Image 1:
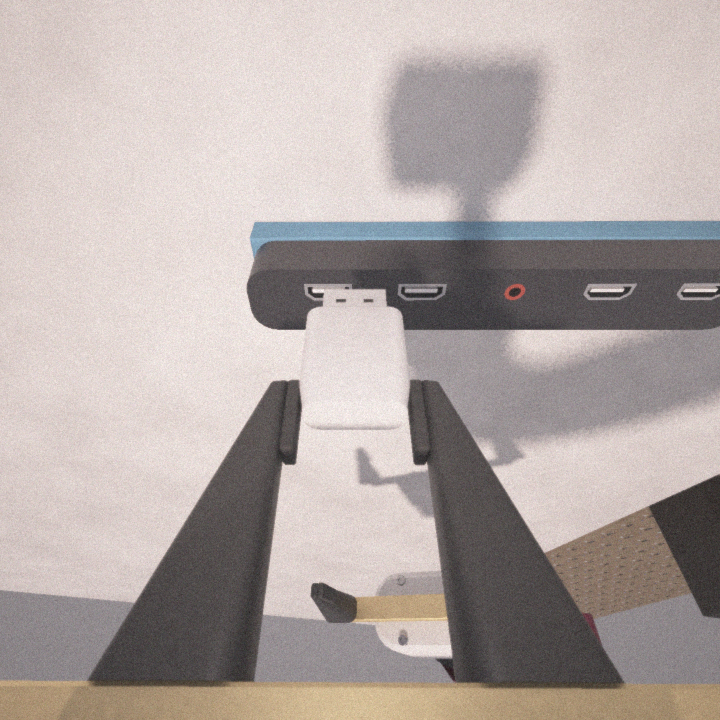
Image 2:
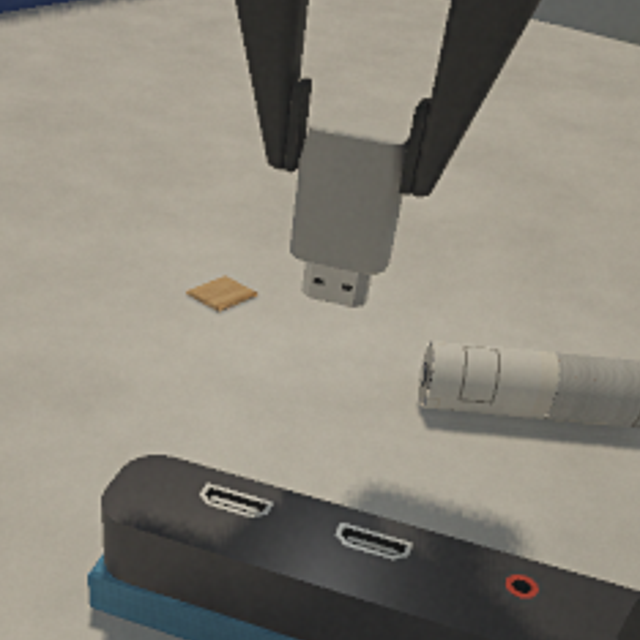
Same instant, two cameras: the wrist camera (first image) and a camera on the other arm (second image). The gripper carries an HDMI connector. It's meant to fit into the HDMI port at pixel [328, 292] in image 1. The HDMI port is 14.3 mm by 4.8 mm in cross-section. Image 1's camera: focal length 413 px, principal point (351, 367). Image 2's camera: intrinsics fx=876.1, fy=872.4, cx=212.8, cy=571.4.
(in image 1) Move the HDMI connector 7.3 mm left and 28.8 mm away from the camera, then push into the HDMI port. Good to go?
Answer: Yes. It's already straight, so go ahead.
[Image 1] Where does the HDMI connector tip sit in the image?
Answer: (354, 296)
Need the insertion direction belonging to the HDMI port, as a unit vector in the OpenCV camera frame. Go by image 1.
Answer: [0.00, -0.74, 0.67]
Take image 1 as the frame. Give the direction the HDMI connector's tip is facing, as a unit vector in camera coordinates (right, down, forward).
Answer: [0.00, -0.74, 0.67]
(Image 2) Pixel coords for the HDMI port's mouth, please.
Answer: (234, 501)
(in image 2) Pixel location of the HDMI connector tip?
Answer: (332, 298)
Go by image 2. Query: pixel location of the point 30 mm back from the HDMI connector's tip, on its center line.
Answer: (355, 153)
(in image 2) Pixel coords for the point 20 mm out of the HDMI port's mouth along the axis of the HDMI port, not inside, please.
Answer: (240, 429)
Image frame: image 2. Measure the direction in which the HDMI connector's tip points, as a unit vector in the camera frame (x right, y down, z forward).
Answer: [-0.05, 0.71, 0.70]
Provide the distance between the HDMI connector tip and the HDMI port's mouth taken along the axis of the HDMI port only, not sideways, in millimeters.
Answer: 38.9 mm
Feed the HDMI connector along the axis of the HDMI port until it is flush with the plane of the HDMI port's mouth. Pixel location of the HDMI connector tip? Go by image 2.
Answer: (310, 444)
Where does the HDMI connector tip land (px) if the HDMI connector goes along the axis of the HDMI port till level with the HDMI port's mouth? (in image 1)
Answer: (354, 215)
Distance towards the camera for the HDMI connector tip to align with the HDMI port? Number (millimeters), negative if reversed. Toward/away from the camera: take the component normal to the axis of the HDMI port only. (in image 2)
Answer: 25.0
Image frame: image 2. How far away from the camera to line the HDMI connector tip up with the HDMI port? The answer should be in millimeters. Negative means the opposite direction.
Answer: -25.0
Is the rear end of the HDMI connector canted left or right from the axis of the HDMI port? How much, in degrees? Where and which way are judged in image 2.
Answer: 0°
